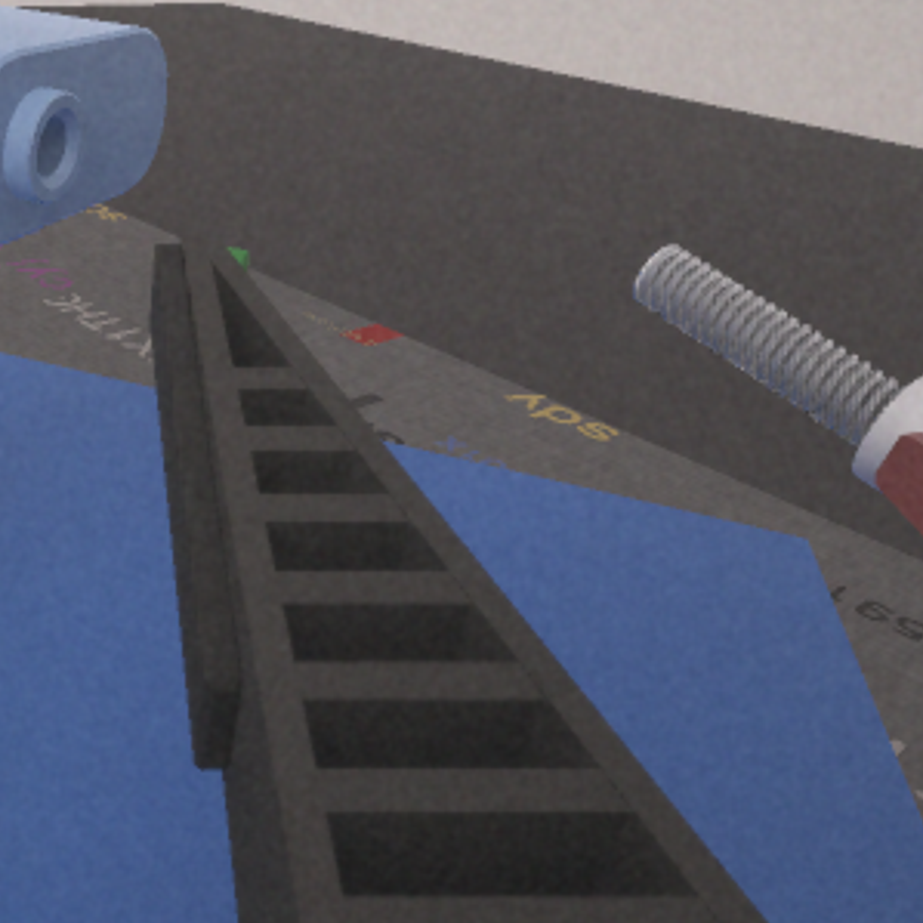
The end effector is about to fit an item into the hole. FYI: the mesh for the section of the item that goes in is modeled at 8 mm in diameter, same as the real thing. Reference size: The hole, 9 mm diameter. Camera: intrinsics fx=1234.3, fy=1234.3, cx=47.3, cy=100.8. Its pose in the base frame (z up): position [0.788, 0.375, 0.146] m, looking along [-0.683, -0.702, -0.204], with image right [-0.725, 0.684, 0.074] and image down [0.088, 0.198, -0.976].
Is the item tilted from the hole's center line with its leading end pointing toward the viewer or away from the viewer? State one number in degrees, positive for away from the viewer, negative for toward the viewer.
21

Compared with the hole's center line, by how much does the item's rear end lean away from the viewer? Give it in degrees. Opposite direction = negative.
-21
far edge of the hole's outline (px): [73, 151]

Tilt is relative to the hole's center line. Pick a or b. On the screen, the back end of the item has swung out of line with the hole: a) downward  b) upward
a
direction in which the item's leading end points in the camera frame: [-0.51, -0.45, 0.73]
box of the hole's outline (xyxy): [42, 117, 74, 179]
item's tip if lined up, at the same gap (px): [652, 278]
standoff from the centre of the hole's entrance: 7.73 cm
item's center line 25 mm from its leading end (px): [873, 411]

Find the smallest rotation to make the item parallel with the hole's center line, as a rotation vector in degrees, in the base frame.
[15, 4, 25]
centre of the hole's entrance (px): [58, 148]

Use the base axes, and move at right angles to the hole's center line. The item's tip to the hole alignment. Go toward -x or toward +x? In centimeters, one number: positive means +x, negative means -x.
0.42

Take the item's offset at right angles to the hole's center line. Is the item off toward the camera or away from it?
away
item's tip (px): [655, 272]
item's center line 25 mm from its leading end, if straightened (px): [918, 329]
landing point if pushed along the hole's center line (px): [74, 146]
